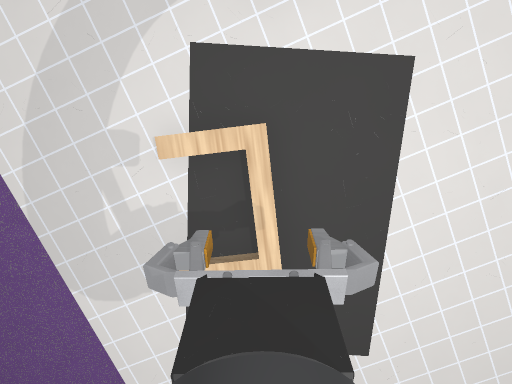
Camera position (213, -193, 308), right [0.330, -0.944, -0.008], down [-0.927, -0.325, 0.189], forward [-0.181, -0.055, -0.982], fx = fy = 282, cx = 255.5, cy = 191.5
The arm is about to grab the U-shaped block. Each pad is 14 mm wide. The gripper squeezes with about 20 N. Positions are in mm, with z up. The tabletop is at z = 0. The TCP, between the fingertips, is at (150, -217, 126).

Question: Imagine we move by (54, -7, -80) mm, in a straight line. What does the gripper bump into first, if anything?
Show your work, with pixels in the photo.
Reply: Path of the gripper's tip: (259, 238) to (286, 157)
Height above the table: 126 mm to 46 mm
Nothing is in the way.
Answer: Nothing

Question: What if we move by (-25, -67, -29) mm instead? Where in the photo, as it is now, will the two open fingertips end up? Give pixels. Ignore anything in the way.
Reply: (286, 279) and (366, 278)

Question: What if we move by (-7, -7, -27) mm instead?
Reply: (223, 237) and (306, 235)

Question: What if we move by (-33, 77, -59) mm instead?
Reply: (130, 221) and (202, 220)

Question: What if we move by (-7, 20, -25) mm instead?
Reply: (189, 227) and (273, 225)

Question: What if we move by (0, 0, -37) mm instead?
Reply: (219, 222) and (299, 221)

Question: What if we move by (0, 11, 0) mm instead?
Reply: (196, 233) and (292, 232)

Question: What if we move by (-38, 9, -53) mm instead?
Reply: (199, 252) and (272, 251)

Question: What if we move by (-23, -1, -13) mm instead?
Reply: (207, 260) and (294, 259)
